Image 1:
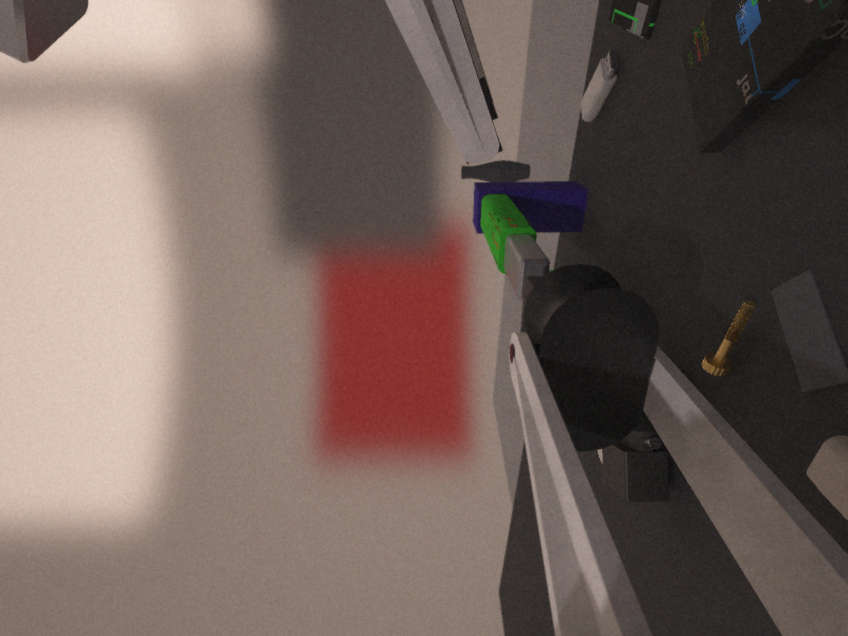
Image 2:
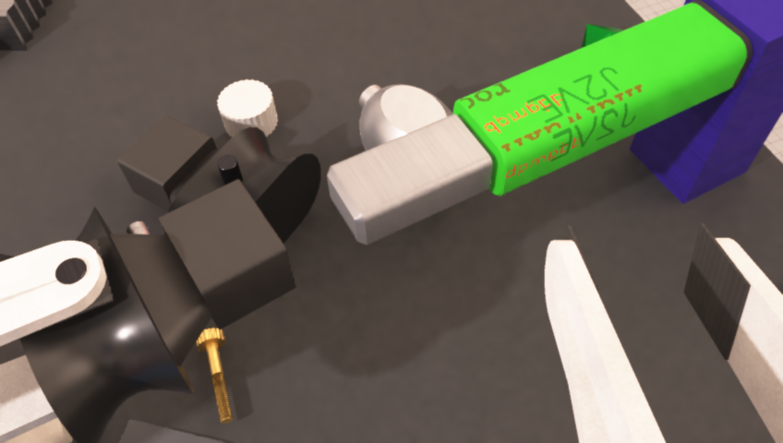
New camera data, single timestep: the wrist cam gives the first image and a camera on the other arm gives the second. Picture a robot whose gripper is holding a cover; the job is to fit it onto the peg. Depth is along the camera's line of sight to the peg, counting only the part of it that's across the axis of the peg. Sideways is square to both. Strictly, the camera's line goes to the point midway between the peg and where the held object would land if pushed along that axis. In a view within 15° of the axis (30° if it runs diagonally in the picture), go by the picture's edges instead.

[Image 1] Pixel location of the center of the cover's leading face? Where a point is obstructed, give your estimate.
(545,305)

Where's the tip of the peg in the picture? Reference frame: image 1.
(533,281)

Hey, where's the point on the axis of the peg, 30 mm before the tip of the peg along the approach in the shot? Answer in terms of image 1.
(549,308)

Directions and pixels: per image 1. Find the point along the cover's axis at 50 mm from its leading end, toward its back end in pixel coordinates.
(581,359)

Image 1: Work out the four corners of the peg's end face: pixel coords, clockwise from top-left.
(524,264), (547,263), (542,297), (521,297)

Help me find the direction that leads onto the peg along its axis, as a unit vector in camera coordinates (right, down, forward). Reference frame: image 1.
[0.00, -0.47, 0.88]

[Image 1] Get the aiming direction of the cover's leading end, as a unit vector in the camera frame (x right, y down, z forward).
[0.02, -0.38, 0.92]

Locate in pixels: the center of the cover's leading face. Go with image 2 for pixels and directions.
(267,233)

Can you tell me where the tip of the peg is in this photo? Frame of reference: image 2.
(342,208)

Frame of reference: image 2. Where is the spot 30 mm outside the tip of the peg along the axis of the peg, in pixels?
(240,253)

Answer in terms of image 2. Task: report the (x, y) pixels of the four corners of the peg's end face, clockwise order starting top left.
(326,174), (354,220), (357,242), (330,197)

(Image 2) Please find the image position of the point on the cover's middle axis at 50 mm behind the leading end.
(90,325)

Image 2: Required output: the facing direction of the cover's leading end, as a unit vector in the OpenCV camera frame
[0.84, -0.46, 0.31]

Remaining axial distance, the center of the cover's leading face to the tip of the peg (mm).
21.1 mm

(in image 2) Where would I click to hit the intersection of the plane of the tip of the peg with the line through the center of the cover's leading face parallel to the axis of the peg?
(337,202)

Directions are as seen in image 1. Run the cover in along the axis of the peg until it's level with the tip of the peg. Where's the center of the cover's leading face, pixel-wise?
(535,286)

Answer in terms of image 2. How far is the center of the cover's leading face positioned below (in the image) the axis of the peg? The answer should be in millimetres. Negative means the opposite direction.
-1.9

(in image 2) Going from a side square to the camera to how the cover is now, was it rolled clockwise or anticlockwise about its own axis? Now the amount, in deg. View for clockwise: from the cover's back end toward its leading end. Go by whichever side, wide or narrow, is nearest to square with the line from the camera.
Anticlockwise, 35 degrees

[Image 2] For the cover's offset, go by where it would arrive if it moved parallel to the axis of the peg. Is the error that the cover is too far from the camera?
Yes

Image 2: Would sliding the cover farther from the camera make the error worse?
Yes

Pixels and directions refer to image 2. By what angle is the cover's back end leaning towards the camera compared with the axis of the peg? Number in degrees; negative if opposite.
4

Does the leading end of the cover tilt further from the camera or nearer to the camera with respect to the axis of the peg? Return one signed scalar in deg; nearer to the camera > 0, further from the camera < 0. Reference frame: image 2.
-4

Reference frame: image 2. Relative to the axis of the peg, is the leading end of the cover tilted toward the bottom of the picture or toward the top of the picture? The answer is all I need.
Up

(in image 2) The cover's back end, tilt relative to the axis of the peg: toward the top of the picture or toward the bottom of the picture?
Down
